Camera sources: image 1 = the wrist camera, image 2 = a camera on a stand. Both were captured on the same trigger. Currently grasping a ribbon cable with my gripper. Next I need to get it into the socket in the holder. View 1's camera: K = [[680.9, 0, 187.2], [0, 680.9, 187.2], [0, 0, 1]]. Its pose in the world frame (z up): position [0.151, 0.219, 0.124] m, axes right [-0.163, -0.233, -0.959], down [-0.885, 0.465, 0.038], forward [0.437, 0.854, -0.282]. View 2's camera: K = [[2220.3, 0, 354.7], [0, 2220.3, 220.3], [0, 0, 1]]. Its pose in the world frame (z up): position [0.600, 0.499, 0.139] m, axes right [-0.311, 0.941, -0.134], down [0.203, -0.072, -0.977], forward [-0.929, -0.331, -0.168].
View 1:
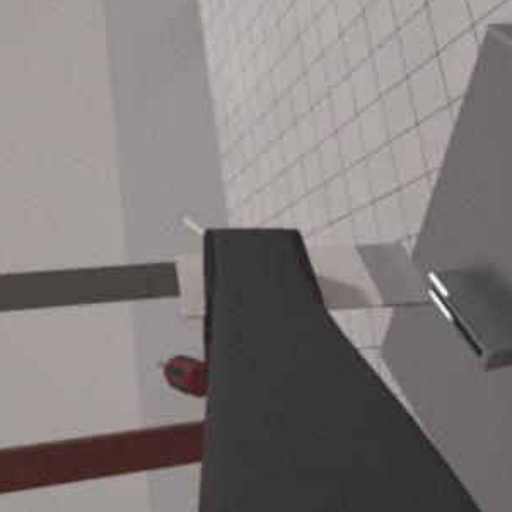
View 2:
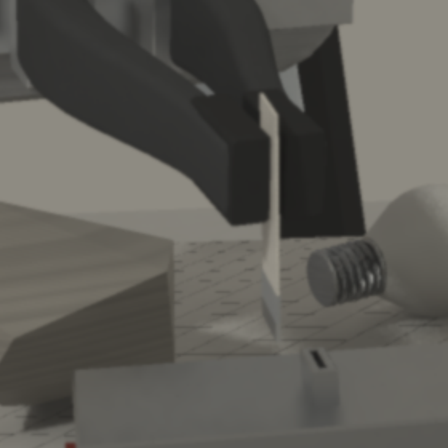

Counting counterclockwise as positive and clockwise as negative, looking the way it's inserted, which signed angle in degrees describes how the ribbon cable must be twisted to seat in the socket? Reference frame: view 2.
-4°
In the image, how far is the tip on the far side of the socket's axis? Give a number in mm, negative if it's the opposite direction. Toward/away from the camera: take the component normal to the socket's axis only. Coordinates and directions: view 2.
-6
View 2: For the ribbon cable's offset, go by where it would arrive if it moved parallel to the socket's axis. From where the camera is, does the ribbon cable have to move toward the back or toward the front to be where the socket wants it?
back
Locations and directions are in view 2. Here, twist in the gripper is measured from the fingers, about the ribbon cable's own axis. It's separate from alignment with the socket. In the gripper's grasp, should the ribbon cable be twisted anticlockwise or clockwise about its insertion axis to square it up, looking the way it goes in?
Anticlockwise
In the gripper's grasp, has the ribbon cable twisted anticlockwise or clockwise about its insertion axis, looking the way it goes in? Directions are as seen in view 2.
Clockwise
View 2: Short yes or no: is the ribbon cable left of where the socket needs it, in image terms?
Yes
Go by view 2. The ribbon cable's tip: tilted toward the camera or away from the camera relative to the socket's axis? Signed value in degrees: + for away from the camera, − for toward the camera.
8
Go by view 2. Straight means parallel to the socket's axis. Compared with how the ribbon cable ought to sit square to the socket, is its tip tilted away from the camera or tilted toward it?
Away from the camera
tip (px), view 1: (417, 272)
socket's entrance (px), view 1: (454, 319)
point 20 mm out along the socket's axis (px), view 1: (365, 335)
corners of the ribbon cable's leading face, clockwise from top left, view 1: (401, 242), (435, 300), (434, 304), (400, 246)
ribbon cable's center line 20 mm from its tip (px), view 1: (318, 277)
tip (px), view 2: (271, 327)
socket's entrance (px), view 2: (318, 358)
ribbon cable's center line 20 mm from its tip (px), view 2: (270, 234)
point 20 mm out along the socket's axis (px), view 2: (313, 264)
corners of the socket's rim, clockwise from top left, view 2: (309, 349), (317, 349), (327, 367), (320, 368)
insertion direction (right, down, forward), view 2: [0.05, 0.99, 0.16]
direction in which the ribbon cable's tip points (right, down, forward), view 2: [0.00, 0.95, 0.30]
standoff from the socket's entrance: 8 mm
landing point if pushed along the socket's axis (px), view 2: (273, 367)
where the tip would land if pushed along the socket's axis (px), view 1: (454, 266)
